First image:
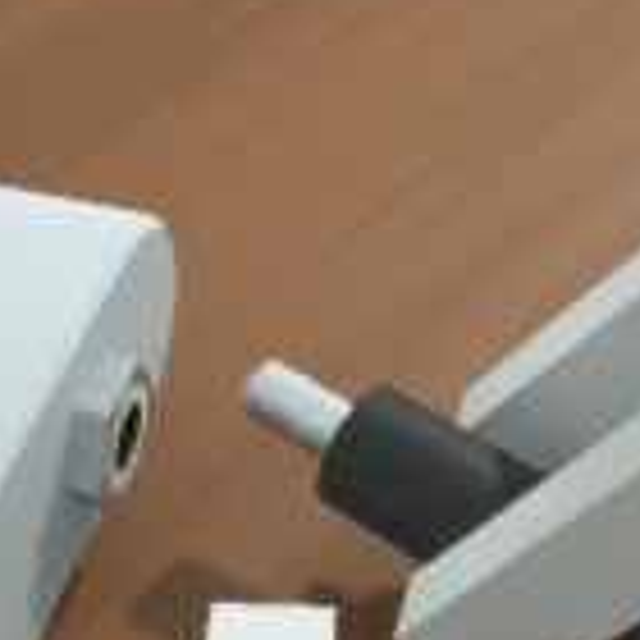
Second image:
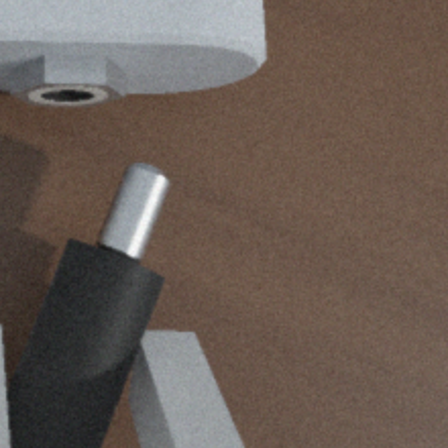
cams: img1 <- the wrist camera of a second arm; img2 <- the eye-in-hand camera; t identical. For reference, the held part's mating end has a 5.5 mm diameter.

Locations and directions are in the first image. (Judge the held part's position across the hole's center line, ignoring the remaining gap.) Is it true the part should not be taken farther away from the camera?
Yes
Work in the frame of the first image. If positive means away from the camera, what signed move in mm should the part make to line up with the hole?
-6.8 mm
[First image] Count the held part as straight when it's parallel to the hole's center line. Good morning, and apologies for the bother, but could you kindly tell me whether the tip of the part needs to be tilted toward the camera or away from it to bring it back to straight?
Toward
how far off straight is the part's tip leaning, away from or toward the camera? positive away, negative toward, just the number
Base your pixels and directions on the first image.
+14°
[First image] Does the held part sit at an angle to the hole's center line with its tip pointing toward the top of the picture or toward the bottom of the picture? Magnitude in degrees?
17 degrees up
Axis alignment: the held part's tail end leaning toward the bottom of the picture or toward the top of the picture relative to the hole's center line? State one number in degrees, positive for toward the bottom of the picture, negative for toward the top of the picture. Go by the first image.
+17
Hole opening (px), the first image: [127, 437]
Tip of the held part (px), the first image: [255, 383]
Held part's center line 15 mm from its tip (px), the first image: [395, 466]
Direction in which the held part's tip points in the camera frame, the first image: [-0.80, -0.40, 0.46]
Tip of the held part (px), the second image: [151, 169]
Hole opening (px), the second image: [67, 95]
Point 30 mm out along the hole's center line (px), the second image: [69, 364]
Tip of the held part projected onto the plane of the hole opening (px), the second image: [149, 98]
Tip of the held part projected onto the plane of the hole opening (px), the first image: [165, 365]
